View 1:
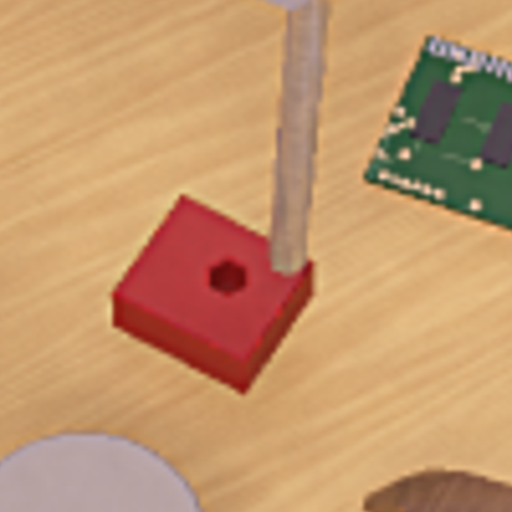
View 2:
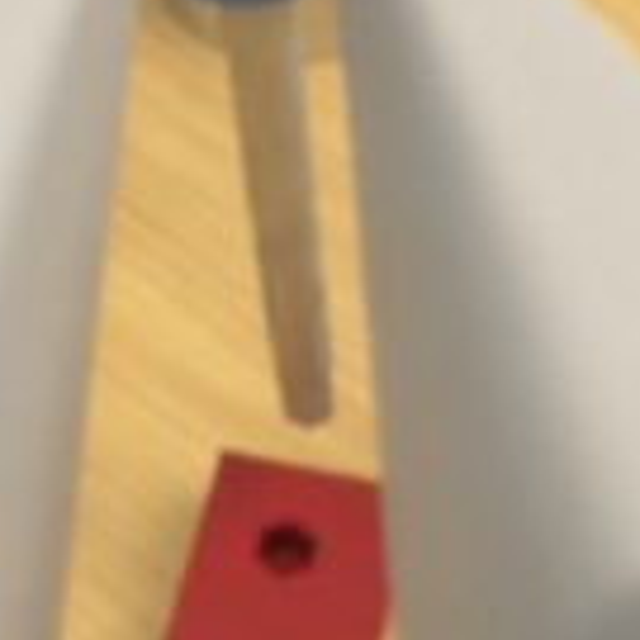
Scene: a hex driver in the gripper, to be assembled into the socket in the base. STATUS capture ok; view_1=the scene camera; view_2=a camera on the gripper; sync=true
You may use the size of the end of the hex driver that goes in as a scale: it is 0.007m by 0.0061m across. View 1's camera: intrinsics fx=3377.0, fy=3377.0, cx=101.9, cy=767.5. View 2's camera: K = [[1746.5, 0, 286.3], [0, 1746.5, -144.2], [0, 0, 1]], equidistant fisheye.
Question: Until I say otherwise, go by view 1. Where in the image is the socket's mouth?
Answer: [227, 275]
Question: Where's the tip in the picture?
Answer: [286, 261]
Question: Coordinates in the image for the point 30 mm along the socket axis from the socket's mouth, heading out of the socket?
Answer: [229, 186]
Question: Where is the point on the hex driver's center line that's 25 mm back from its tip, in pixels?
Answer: [294, 172]
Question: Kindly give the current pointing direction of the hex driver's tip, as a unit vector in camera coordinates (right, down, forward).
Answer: [-0.01, 0.49, 0.87]
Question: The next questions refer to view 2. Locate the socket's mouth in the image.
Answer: [285, 547]
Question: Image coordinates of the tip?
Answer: [309, 407]
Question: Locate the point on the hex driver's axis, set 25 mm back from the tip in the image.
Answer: [294, 293]
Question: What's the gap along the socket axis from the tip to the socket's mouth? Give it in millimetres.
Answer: 15 mm
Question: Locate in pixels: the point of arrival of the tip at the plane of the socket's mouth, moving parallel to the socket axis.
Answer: [304, 464]
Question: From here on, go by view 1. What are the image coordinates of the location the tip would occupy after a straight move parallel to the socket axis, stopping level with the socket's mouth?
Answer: [284, 302]
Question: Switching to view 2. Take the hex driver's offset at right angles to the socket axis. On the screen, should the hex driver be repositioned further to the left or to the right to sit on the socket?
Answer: It should be repositioned further to the left.
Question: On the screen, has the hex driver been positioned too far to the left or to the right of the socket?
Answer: It has been positioned too far to the right.
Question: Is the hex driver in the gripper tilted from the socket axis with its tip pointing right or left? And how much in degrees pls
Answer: right, 6 deg
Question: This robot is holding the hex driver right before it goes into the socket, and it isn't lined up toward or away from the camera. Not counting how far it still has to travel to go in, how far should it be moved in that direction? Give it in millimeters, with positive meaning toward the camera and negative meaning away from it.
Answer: +12 mm
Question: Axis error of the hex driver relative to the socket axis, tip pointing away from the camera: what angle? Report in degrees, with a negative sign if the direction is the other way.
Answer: 1
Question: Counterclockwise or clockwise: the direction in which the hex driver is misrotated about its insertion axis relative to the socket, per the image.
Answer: counterclockwise
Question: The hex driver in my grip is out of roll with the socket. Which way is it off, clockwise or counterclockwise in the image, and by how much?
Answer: Counterclockwise, by 13°.
